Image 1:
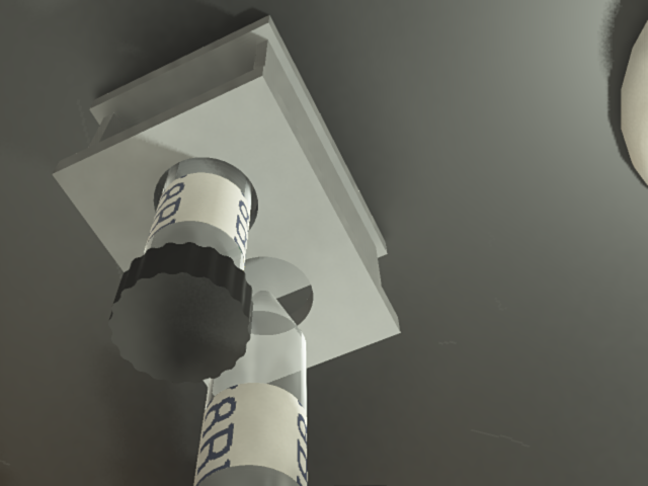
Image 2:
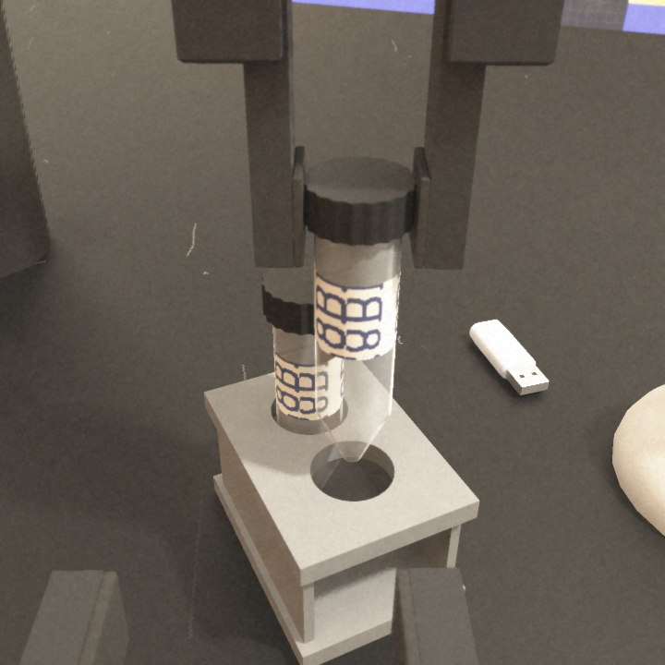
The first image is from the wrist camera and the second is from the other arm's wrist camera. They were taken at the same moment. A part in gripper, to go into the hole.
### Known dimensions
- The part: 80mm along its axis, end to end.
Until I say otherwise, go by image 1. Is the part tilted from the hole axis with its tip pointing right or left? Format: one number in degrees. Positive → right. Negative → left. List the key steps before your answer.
Tip at (263, 299)
50 mm back along its center line: (252, 462)
If it were straight, that would be at (252, 462)
The difference has a component of 0.0 px right
At about 5.59 px/mm, that's 0.0 / 5.59 = 0.0 mm
Its rear end leans asin(0.0 / 50) = 0° that way
Answer: 0
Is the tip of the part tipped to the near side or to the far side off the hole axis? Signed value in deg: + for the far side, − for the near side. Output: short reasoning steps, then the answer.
Tip at (263, 299)
50 mm back along its center line: (252, 462)
If it were straight, that would be at (252, 462)
The difference has a component of 0.0 px to the far side
At about 3.93 px/mm, that's 0.0 / 3.93 = 0.0 mm
Its rear end leans asin(0.0 / 50) = 0° that way
Answer: 0
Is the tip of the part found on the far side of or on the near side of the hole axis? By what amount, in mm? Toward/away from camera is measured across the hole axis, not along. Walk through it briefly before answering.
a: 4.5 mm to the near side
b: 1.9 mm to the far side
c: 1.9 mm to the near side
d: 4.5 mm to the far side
Image 1: tip at (263, 299), hole at (264, 297)
Image 2: tip at (352, 455), hole at (352, 469)
Let g be the gap along the axis, d the offset away from image 1's camera, and s the offset to the right in image 1
s ≈ -0.3 mm
In image 1 it looks 0.4 mm out along the axis: 0.59 g + 0.81 d = 0.4
In image 2 it looks 3.7 mm out along the axis: 0.71 g - 0.7 d - 0.03 s = 3.7
Solving: g = 3.3 mm, d = -1.9 mm
Answer: c
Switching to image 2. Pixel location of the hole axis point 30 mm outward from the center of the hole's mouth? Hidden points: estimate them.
(354, 382)
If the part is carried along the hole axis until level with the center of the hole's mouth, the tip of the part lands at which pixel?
(351, 464)
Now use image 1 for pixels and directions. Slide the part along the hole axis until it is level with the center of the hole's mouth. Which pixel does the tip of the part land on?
(264, 290)
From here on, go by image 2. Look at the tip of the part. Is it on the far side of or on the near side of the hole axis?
Far side
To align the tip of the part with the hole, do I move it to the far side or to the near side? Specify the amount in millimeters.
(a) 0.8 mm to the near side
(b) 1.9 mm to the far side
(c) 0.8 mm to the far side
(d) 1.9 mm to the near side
d
